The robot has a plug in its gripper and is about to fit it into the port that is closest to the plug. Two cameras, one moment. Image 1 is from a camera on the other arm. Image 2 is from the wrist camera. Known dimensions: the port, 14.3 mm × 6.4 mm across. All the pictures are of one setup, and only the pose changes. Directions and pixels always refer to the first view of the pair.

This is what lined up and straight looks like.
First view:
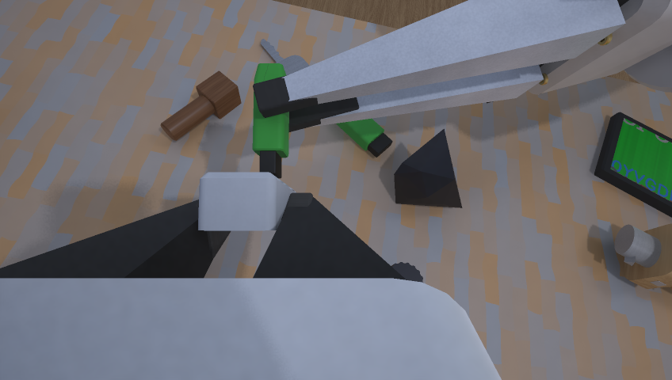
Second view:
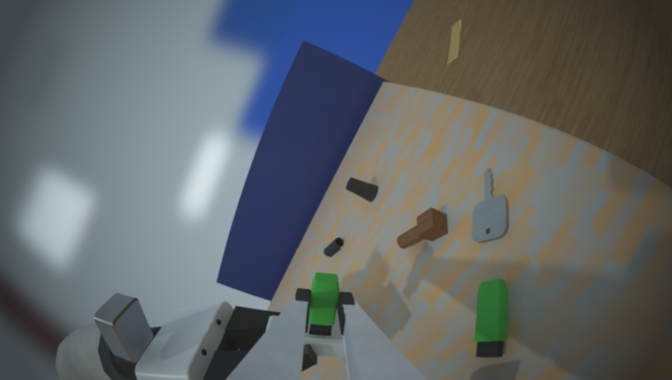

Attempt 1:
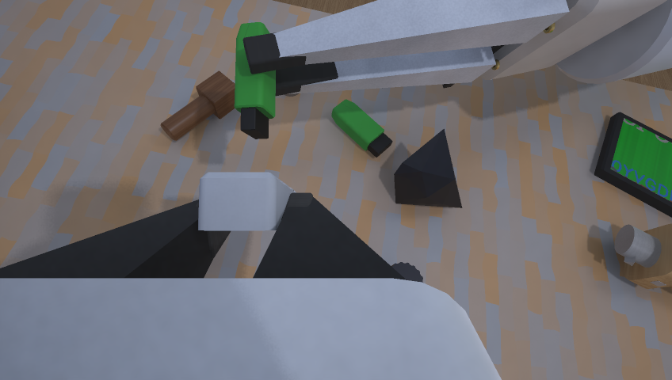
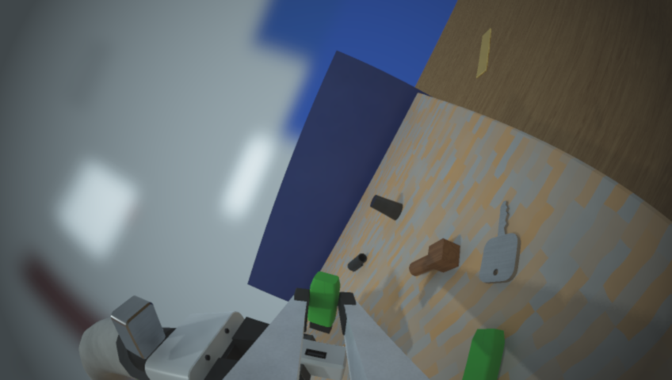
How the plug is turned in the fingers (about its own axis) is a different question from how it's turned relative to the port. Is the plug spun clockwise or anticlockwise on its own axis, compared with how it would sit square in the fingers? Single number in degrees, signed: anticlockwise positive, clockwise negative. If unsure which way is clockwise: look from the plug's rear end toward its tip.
-19
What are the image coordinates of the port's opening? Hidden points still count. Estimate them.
(270, 185)

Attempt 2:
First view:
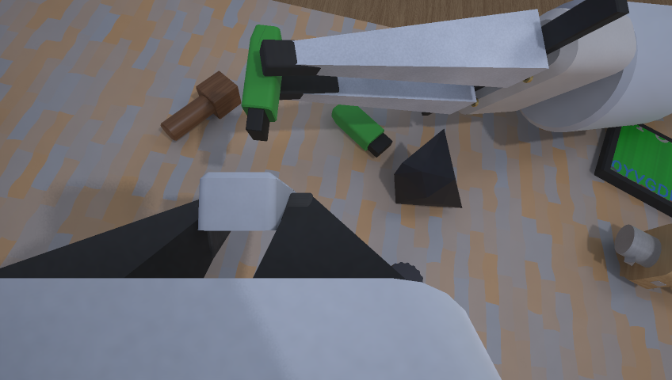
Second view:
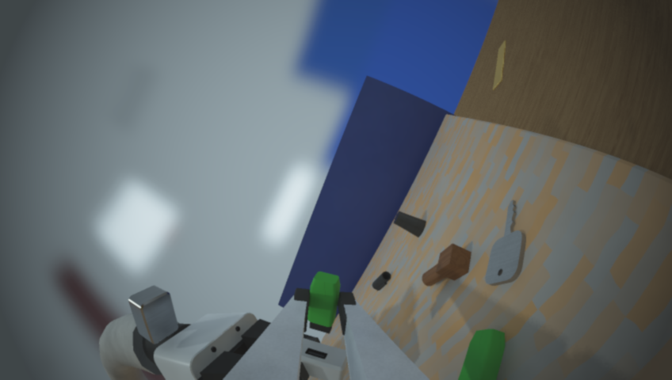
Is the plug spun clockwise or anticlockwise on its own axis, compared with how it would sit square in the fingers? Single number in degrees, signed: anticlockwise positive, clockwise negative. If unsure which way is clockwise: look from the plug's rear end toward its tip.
-17
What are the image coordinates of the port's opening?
(270, 185)

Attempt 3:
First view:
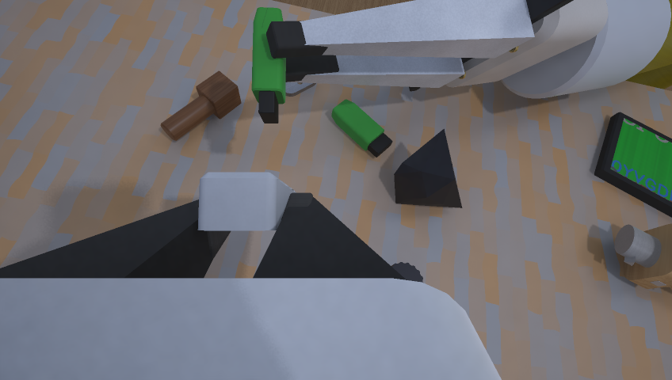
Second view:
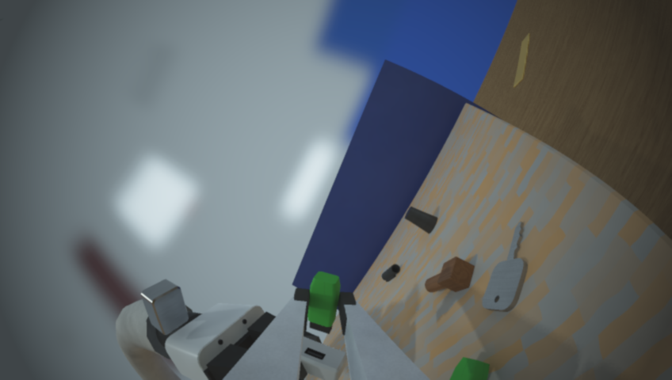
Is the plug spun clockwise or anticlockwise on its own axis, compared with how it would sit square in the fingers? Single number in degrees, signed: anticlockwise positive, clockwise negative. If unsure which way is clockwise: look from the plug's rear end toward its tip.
-20
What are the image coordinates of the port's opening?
(270, 185)

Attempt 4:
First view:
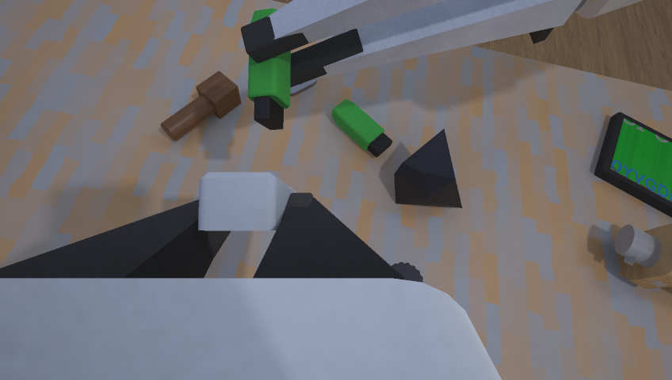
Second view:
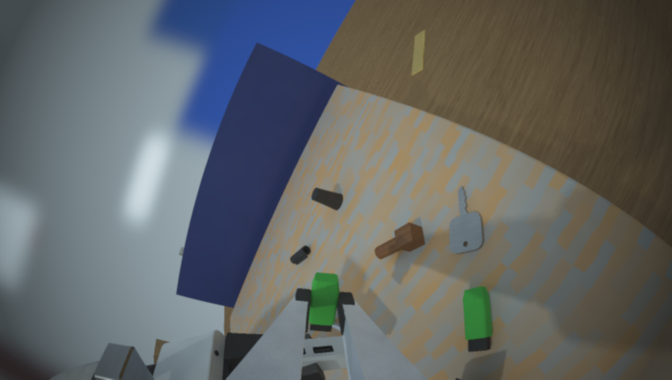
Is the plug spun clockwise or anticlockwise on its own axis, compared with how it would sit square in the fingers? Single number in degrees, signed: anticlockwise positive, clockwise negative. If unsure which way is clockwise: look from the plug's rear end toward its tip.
0
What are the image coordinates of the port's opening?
(270, 185)

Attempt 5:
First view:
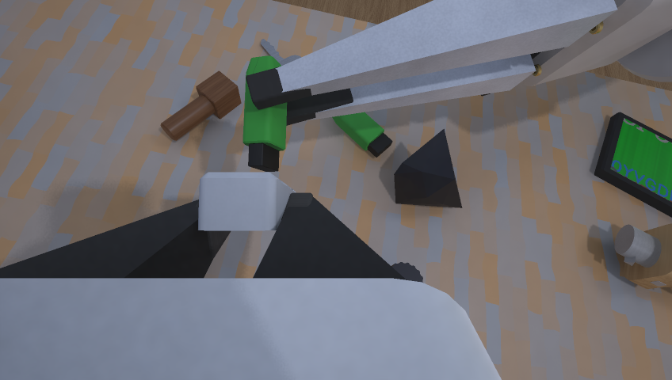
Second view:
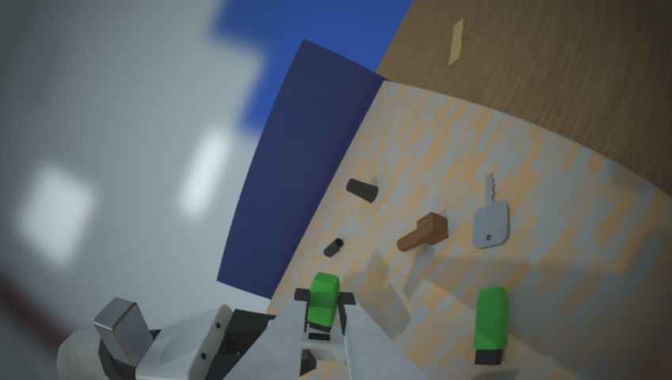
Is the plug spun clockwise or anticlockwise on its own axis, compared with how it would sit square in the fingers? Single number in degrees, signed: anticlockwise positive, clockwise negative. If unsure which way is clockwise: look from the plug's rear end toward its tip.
-16
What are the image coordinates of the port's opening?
(270, 185)
